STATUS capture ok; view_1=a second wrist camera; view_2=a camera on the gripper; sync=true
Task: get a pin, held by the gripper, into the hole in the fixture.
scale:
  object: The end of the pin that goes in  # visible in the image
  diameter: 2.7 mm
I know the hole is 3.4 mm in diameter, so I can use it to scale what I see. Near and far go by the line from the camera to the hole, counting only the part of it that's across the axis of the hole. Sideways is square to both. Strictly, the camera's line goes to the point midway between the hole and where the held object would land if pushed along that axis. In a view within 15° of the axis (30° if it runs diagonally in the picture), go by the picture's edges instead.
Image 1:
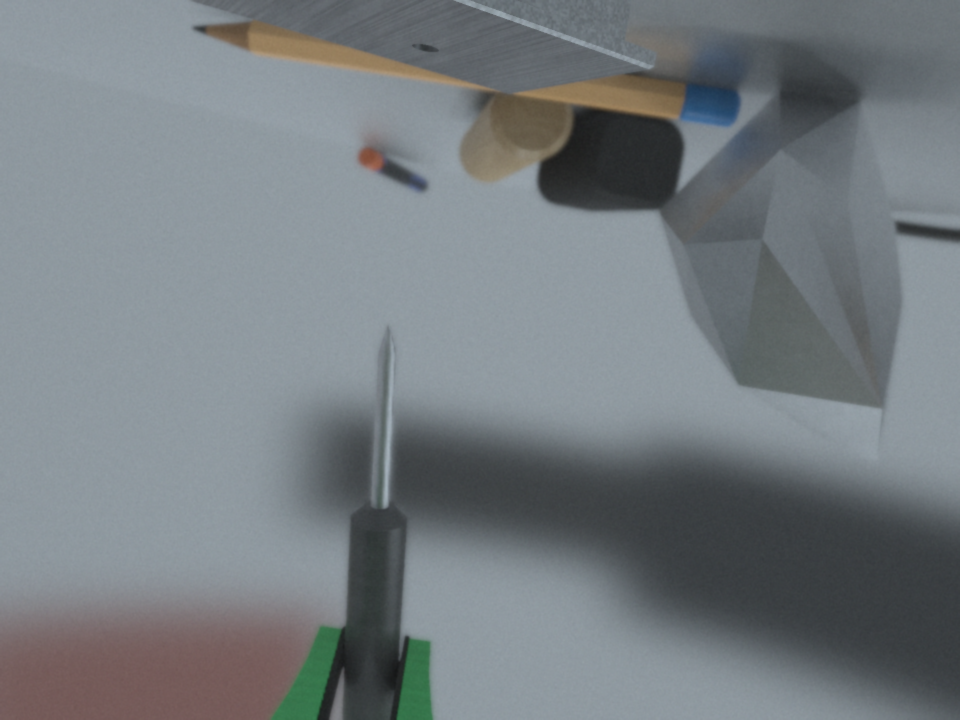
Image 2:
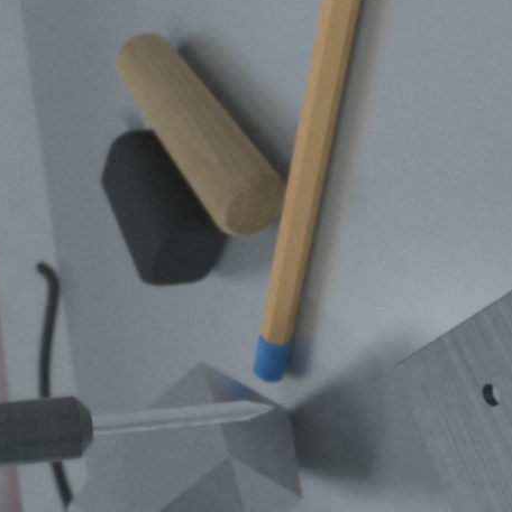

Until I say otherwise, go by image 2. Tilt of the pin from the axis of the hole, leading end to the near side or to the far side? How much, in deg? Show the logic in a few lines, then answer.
If it were straight, the pin would be seen about 61° from end-on
It's seen about 69° from end-on
Its rear end leans 69 - 61 = 8° to the far side, so its leading end points to the near side
Answer: 8° to the near side

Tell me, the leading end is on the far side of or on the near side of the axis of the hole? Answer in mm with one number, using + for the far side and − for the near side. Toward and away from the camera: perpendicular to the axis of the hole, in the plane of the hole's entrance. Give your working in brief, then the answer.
Image 2: leading end at (272, 407), hole at (490, 395)
Image 1: leading end at (388, 324), hole at (425, 48)
Let g be the gap along the axis, d the offset away from image 2's camera, and s the offset downward in image 2
s ≈ -2.6 mm
In image 2 it looks 28.8 mm out along the axis: 0.76 g + 0.65 d + 0.01 s = 28.8
In image 1 it looks 0.3 mm across the axis (right is positive): 0.8 d + 0.6 s = 0.3
Solving: g = 35.9 mm, d = 2.3 mm
Answer: 2.3

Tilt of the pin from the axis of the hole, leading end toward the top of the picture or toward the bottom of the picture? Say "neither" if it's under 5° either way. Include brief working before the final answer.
Leading end at (272, 407)
30 mm back along its center line: (72, 427)
If it were straight, that would be at (79, 434)
The difference has a component of 8.9 px toward the top of the picture
At about 7.58 px/mm, that's 8.9 / 7.58 = 1.2 mm
Its rear end leans asin(1.2 / 30) = 2° that way, so its leading end points toward the bottom of the picture
Answer: neither
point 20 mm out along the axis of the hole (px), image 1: (403, 205)
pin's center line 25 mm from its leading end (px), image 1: (380, 489)
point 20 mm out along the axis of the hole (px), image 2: (380, 411)
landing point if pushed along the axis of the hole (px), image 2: (475, 379)
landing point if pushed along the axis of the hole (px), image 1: (426, 54)
